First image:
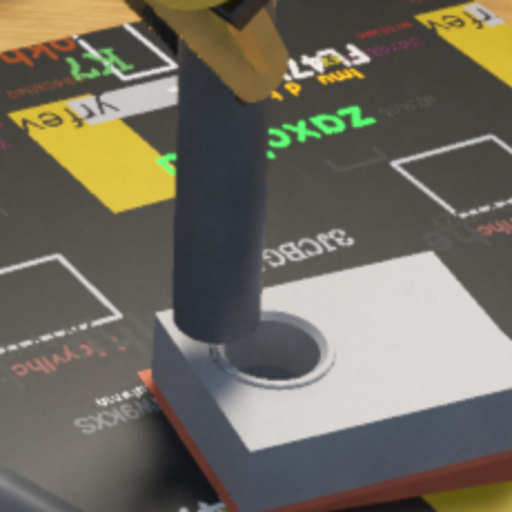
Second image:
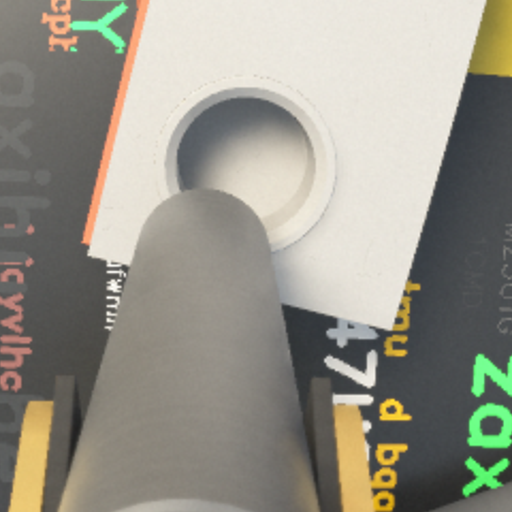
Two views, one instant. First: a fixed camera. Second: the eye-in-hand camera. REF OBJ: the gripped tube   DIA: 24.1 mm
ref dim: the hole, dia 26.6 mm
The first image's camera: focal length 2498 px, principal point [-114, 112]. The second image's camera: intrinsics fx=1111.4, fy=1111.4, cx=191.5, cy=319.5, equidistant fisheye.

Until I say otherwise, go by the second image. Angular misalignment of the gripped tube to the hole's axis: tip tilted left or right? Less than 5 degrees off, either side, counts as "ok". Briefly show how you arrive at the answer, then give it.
Tip at [203, 253]
50 mm back along its center line: [198, 342]
If it were straight, that would be at [205, 328]
The difference has a component of 6.2 px left
At about 7.31 px/mm, that's 6.2 / 7.31 = 0.8 mm
Its tail end leans asin(0.8 / 50) = 1° that way, so its tip points right
Answer: ok
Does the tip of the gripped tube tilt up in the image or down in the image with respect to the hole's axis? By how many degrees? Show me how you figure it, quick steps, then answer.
Tip at [203, 253]
50 mm back along its center line: [198, 342]
If it were straight, that would be at [205, 328]
The difference has a component of 14.2 px down in the image
At about 7.03 px/mm, that's 14.2 / 7.03 = 2.0 mm
Its tail end leans asin(2.0 / 50) = 2° that way, so its tip points up in the image
Answer: 2 degrees up
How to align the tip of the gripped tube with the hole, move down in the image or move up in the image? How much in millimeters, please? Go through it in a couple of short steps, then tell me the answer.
Tip at [203, 253], hole at [246, 168]
Gap along the axis ≈ 11.0 mm
Pushed straight in, it lands at [203, 242]
Its miss has a component of 74.1 px down in the image
Scale that way ≈ 5.23 px/mm
Offset = 74.1 / 5.23 = 14.2 mm
Answer: 14.2 mm up
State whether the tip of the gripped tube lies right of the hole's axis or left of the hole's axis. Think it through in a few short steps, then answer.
Tip at [203, 253], hole at [246, 168]
Gap along the axis ≈ 11.0 mm
Pushed straight in, it lands at [203, 242]
Its miss has a component of 42.8 px left
Scale that way ≈ 5.3 px/mm
Offset = 42.8 / 5.3 = 8.1 mm
Answer: left
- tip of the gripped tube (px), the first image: [216, 316]
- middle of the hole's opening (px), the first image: [272, 344]
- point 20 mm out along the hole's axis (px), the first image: [278, 287]
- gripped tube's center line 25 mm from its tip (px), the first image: [218, 243]
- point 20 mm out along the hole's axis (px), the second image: [251, 183]
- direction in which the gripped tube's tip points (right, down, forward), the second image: [0.02, -0.30, 0.95]
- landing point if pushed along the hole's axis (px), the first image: [213, 347]
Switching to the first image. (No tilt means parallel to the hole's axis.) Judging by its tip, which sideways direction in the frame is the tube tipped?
Right
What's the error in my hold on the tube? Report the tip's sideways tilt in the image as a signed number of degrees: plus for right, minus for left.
2°
